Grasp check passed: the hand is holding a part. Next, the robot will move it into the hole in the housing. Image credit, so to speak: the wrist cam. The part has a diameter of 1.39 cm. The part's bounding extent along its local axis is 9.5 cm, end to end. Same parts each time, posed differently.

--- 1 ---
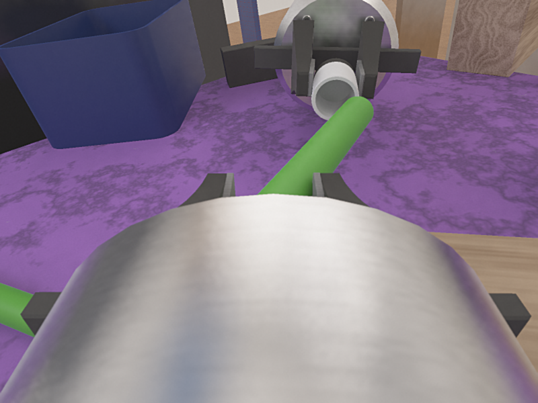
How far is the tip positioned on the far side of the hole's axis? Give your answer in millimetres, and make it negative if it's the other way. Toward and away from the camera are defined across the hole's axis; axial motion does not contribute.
5.0

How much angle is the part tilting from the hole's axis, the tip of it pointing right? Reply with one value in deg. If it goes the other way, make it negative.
20
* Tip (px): [357, 111]
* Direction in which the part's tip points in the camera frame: [0.48, -0.54, 0.69]

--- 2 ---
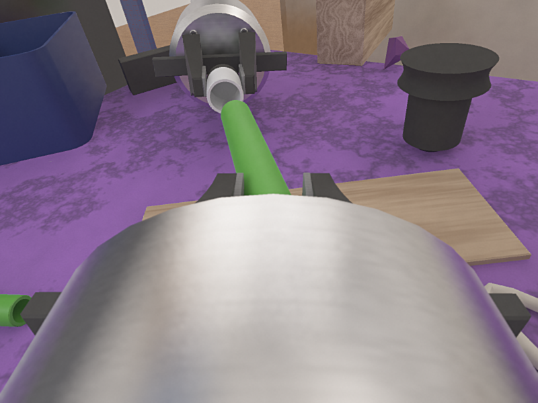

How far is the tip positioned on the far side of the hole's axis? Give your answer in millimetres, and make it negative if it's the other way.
-8.2

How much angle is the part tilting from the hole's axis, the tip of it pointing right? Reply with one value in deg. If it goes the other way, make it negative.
-4
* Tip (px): [235, 114]
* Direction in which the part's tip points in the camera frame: [-0.21, -0.55, 0.81]

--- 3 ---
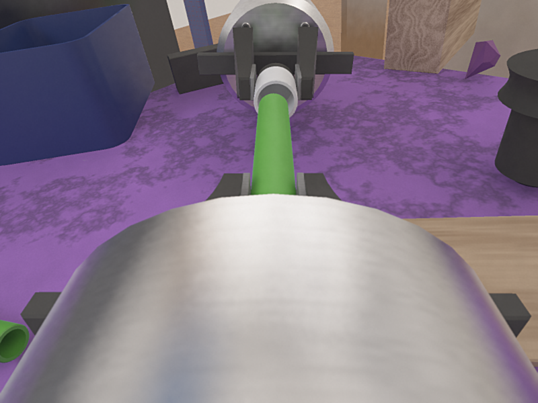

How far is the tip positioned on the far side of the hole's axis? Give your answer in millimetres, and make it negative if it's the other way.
0.0

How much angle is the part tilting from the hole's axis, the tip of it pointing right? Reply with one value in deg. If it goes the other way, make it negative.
0
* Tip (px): [273, 108]
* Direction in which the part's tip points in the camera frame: [0.01, -0.59, 0.80]

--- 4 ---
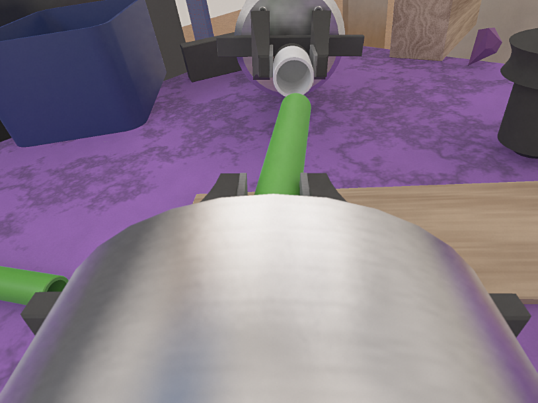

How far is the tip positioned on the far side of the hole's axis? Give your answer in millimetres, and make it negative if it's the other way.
5.1

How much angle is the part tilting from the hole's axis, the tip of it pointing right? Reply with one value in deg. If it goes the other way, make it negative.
7
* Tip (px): [295, 107]
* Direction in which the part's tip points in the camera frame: [0.14, -0.59, 0.79]

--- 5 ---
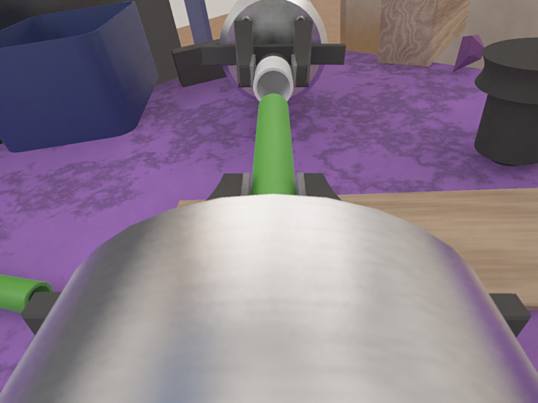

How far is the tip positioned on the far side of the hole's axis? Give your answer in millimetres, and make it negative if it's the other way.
0.0

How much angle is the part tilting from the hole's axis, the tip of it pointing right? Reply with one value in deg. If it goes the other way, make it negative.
0
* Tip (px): [273, 108]
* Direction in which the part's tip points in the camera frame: [0.01, -0.59, 0.80]

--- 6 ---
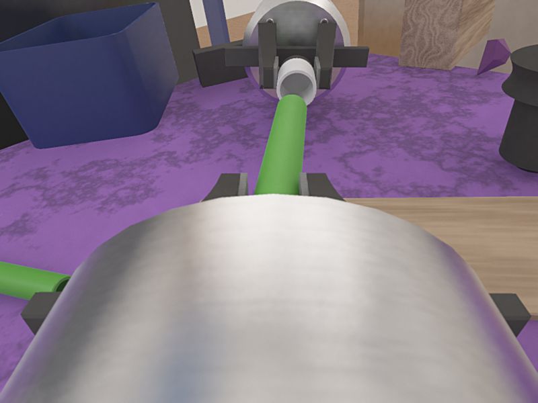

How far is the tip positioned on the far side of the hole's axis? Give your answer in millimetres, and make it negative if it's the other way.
-1.0

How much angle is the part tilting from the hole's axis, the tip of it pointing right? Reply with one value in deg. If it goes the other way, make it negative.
4
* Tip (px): [291, 109]
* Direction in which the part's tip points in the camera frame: [0.12, -0.59, 0.80]

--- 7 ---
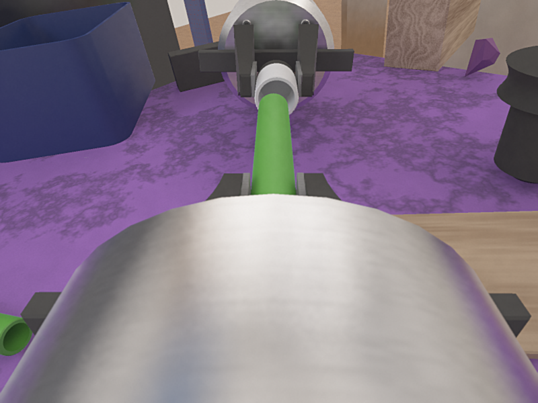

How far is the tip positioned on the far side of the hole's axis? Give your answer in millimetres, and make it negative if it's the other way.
0.8

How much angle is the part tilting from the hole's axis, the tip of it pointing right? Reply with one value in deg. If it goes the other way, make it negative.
0
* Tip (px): [273, 108]
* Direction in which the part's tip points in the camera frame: [0.01, -0.59, 0.80]

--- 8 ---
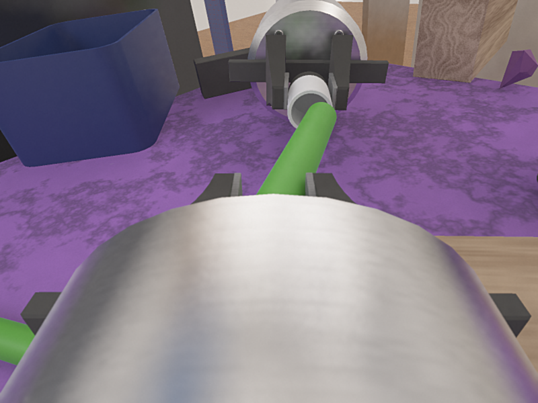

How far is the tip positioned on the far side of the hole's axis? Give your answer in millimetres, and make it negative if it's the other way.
1.6

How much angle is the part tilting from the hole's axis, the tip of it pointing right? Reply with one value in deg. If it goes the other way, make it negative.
13
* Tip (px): [321, 116]
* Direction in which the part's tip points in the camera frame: [0.29, -0.53, 0.80]
